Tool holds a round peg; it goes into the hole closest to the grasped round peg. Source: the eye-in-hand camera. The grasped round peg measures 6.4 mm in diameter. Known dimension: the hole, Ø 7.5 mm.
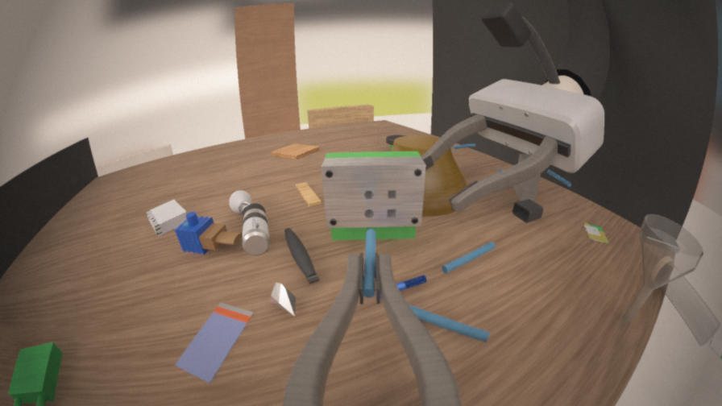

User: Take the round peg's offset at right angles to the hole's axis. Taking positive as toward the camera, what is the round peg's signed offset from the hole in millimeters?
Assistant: -2.0 mm
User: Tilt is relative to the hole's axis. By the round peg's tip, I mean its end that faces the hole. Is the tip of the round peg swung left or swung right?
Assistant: It's swung right.
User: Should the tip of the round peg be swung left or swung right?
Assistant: It should be swung left.
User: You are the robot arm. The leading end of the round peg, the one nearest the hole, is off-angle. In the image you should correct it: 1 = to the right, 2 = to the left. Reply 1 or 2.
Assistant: 2
